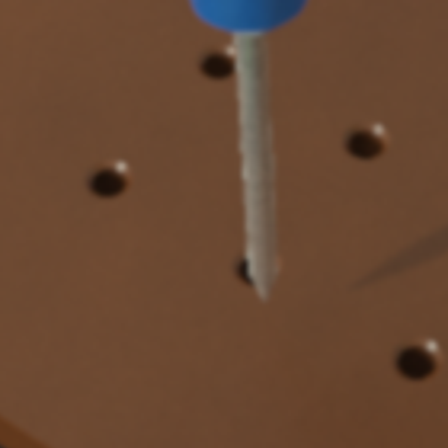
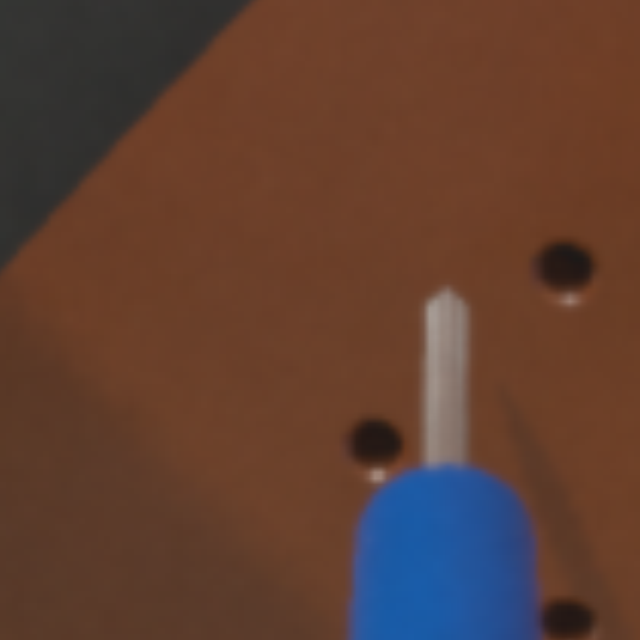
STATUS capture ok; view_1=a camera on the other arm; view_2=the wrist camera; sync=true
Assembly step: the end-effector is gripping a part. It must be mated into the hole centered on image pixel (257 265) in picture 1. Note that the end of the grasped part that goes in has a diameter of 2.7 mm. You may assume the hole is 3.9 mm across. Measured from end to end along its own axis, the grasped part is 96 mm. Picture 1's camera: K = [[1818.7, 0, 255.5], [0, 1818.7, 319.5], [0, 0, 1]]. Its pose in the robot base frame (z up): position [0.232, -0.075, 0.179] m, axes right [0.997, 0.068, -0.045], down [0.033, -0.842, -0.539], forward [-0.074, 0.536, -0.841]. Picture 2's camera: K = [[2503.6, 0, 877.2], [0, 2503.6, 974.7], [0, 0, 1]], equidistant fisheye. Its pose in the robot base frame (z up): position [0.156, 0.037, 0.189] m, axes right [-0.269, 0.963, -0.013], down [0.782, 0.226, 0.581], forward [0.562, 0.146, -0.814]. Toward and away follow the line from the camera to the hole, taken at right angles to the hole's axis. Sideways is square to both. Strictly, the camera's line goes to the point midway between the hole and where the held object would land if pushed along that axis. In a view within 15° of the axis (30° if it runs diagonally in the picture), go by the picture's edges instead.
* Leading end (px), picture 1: (265, 300)
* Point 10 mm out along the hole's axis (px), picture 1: (252, 208)
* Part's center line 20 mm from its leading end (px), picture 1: (257, 150)
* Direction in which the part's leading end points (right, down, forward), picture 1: [0.04, 0.67, 0.74]
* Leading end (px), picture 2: (447, 290)
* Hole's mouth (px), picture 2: (565, 272)
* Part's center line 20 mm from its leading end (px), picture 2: (446, 412)
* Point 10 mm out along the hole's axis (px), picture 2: (546, 322)
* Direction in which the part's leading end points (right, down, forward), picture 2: [-0.15, -0.61, 0.78]
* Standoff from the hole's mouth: 4.7 mm
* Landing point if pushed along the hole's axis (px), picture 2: (458, 267)
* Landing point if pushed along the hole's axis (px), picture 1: (267, 326)
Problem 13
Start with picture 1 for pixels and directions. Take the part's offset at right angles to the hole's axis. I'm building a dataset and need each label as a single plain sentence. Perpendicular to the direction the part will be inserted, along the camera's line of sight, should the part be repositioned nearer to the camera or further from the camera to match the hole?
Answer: It should be repositioned further from the camera.
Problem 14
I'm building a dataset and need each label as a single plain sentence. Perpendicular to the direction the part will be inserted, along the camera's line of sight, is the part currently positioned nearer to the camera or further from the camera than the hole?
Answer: It is positioned nearer to the camera.
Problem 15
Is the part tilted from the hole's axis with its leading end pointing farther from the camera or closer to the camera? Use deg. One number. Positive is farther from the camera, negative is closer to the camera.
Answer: -9
